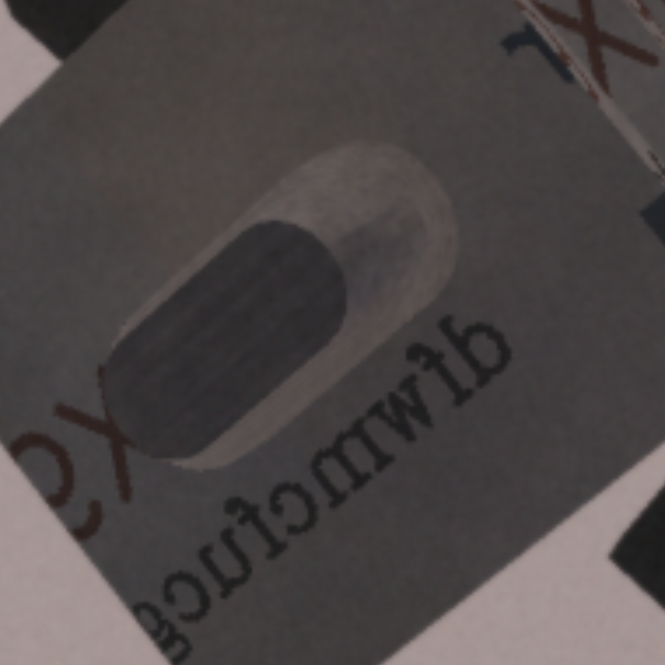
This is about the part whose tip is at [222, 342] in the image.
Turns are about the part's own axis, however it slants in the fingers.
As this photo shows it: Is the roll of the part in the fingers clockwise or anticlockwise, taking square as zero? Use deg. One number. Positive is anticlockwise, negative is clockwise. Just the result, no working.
-11

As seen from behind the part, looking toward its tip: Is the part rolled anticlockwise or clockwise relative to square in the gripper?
Anticlockwise

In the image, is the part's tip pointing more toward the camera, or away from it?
Toward
